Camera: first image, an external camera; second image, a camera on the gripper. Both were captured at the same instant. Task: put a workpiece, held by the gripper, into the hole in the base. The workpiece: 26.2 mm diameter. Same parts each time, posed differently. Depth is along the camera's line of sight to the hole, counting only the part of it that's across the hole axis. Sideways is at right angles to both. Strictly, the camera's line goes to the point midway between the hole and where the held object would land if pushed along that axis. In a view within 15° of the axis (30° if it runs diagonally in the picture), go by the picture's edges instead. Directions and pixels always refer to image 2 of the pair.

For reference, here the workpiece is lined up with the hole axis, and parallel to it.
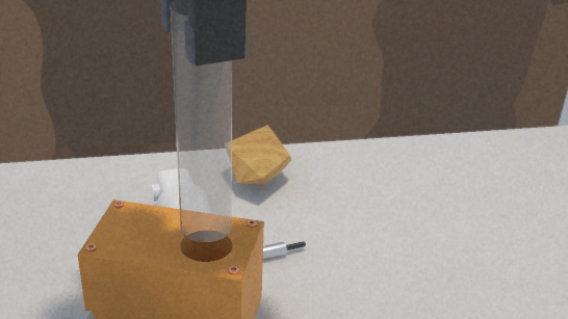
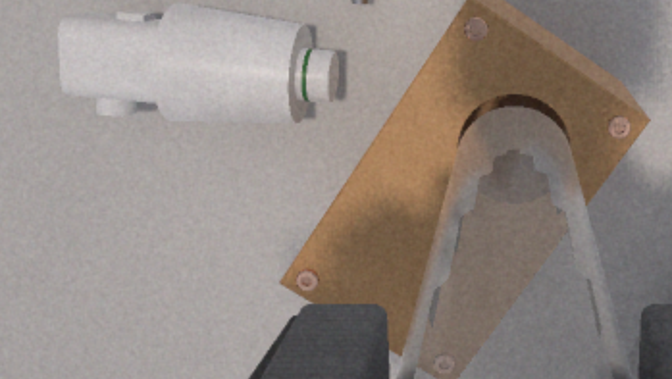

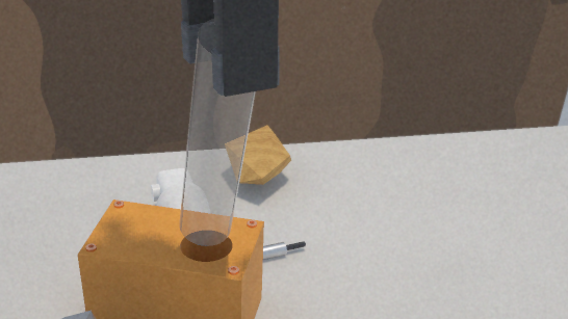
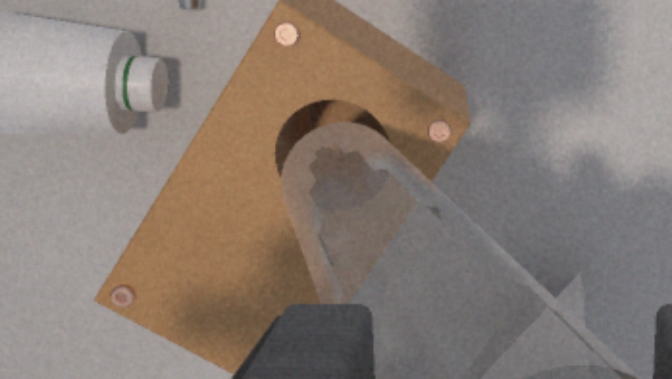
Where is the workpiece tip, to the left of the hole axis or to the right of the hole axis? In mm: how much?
Right, 3.8 mm
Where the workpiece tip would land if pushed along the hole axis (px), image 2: (349, 162)

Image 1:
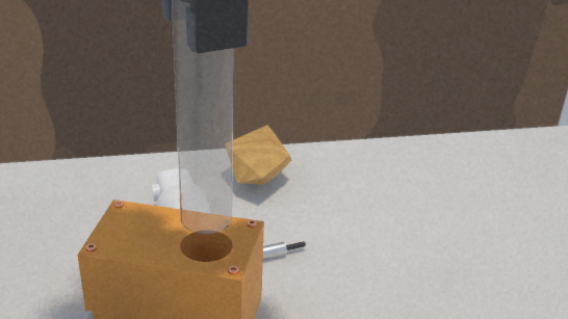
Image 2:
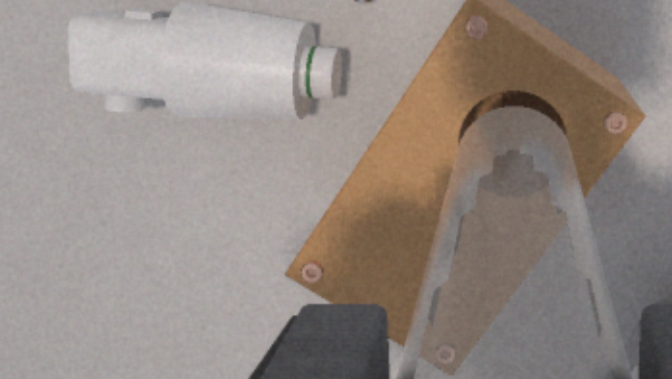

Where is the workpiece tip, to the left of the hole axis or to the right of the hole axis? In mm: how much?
Right, 0.2 mm

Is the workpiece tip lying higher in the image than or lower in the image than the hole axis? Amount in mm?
Higher, 0.2 mm
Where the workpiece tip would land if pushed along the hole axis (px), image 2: (514, 144)

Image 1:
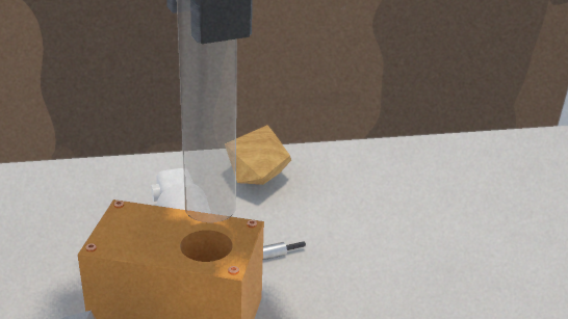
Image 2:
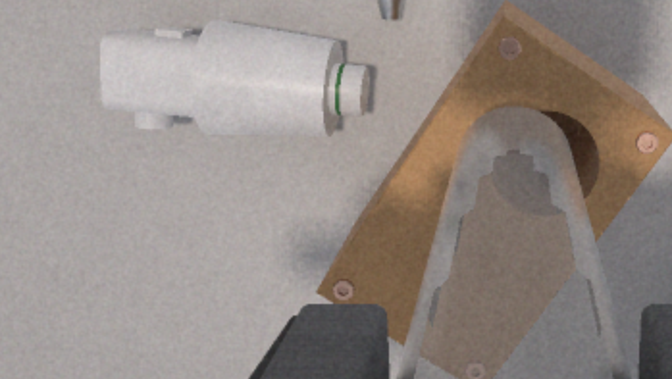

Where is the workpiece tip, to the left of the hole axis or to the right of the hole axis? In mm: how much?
Left, 7.6 mm

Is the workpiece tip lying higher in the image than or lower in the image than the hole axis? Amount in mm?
Higher, 5.1 mm
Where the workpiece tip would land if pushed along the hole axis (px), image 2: (514, 144)

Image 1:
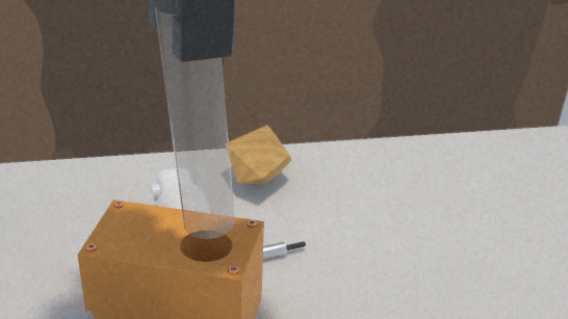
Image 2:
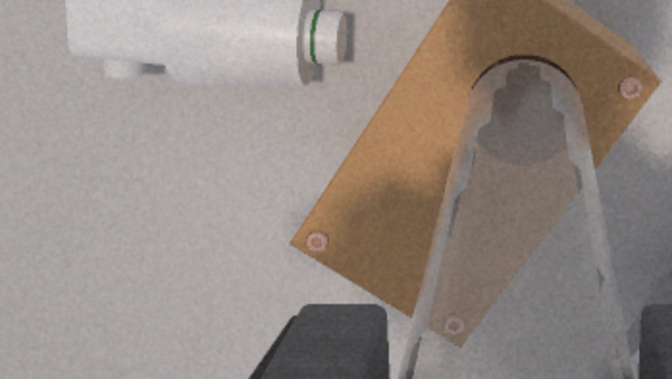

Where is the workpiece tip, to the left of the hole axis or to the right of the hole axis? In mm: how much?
0.0 mm

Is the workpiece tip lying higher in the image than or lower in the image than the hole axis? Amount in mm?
Higher, 2.0 mm
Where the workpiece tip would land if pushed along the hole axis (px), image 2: (524, 102)

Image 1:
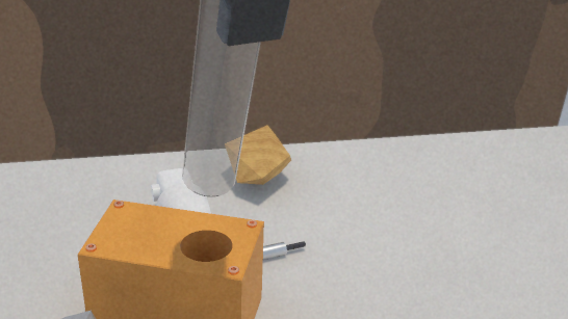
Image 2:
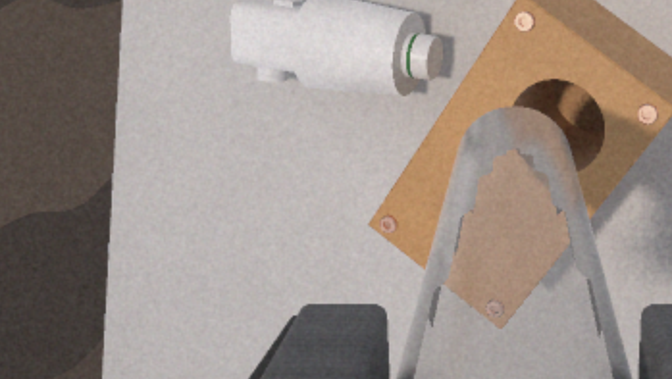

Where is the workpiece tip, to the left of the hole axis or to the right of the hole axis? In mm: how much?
Right, 0.4 mm

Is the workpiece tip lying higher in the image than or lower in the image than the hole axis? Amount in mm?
Higher, 1.9 mm
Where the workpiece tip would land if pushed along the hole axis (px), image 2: (557, 121)
